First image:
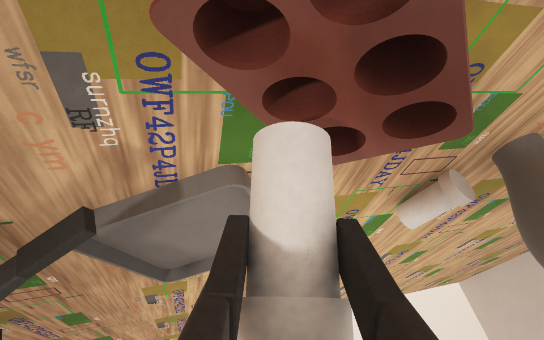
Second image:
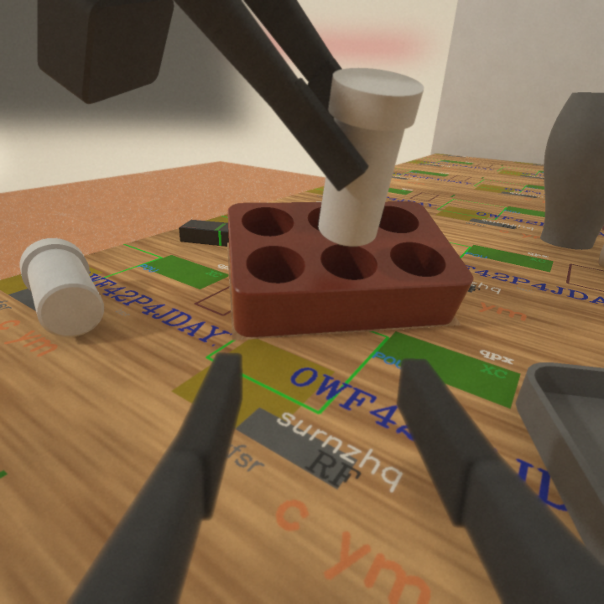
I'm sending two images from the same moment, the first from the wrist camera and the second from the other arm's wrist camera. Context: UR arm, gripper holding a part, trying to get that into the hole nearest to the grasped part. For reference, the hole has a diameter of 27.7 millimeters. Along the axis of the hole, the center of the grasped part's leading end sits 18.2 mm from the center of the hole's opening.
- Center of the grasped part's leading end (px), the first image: (291, 140)
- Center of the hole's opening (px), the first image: (298, 101)
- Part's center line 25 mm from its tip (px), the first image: (292, 211)
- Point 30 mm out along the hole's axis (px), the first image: (299, 176)
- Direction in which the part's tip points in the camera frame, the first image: [0.02, -0.91, 0.41]
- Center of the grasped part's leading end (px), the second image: (347, 230)
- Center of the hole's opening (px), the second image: (349, 261)
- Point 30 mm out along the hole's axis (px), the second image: (361, 206)
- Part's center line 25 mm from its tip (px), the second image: (357, 178)
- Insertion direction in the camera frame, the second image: [-0.08, 0.72, 0.69]
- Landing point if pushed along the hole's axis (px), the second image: (340, 262)
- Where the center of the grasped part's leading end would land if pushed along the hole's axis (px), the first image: (291, 96)
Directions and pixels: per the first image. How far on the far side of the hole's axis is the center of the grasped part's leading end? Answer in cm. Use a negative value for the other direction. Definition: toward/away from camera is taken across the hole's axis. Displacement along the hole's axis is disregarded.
-0.35
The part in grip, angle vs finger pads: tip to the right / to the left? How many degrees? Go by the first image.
0.5 deg left
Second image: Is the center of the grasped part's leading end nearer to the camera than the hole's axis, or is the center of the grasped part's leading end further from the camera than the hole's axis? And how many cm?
0.23 cm nearer
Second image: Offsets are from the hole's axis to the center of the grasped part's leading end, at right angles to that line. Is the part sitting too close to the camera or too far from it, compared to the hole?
Too close
